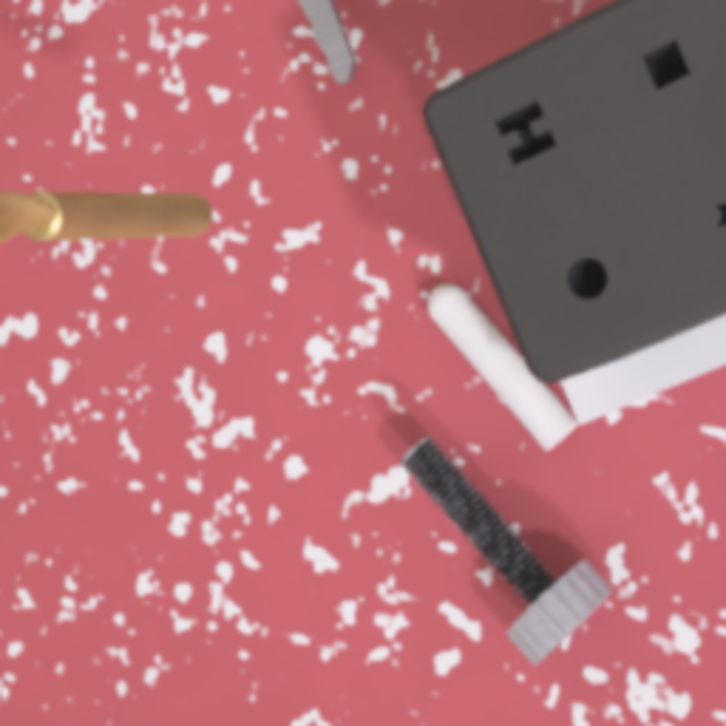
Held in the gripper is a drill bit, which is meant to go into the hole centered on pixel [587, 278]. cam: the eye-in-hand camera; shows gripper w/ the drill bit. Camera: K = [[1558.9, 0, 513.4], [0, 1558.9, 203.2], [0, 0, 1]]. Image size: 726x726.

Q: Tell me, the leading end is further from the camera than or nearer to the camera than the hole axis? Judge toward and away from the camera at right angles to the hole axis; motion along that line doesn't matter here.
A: further

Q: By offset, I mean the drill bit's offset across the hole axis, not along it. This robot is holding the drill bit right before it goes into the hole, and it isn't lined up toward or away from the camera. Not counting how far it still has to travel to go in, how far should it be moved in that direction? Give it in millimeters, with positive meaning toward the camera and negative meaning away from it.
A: +35.5 mm

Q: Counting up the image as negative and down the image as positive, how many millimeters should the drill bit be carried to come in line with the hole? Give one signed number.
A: +11.2 mm

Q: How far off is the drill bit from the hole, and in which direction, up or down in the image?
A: 11.2 mm up
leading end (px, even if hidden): (195, 214)
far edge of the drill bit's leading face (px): (180, 215)
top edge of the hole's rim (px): (585, 257)
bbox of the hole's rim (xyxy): [567, 257, 607, 299]
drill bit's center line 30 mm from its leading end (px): (37, 216)
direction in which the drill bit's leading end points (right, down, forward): [0.33, 0.00, 0.95]
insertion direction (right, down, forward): [0.33, 0.00, 0.95]
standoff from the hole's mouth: 39.0 mm
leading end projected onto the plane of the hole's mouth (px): (340, 213)
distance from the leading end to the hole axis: 37.2 mm
